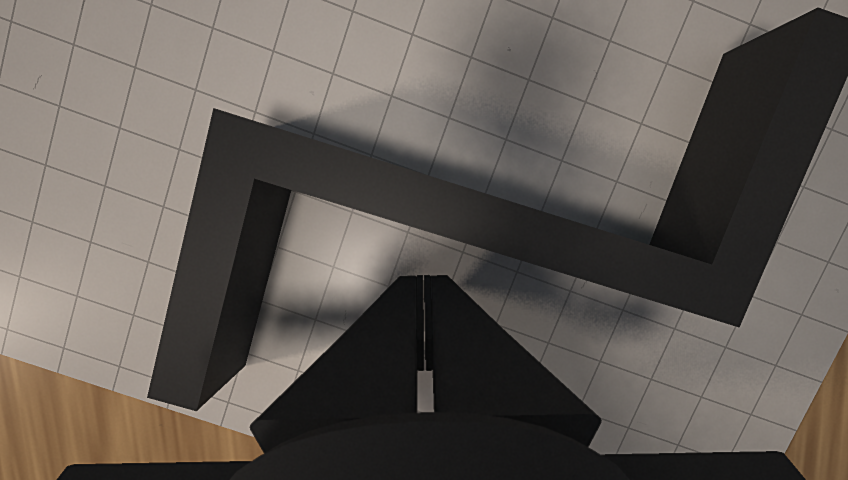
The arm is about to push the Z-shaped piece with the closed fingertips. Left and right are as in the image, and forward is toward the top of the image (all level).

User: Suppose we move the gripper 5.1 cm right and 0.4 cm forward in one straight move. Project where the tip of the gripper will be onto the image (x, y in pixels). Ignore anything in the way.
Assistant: (584, 277)

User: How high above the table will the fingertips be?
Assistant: 1.3 cm

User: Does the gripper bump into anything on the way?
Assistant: Yes
